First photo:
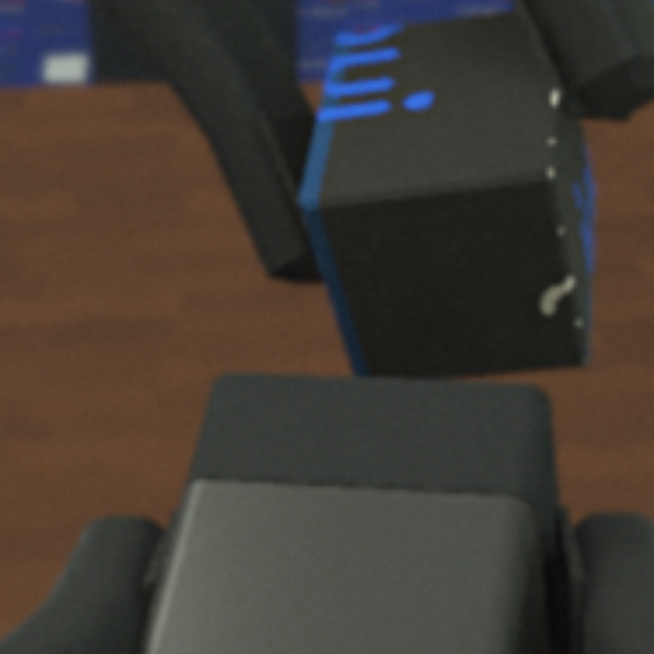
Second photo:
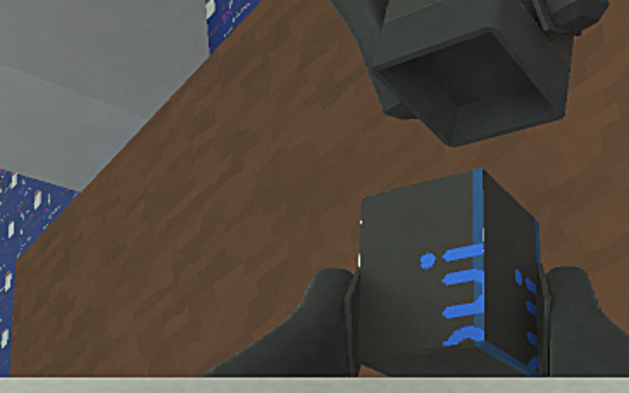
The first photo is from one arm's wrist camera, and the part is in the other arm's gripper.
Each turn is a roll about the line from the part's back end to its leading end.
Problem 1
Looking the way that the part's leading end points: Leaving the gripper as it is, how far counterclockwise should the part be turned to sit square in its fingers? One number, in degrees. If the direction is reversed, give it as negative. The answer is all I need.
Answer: -26
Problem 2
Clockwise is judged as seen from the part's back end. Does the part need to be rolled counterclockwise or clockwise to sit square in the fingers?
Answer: Clockwise
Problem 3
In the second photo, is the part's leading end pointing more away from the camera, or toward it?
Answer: Away
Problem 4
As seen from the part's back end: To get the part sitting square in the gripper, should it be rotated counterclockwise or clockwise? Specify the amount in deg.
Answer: 26° clockwise
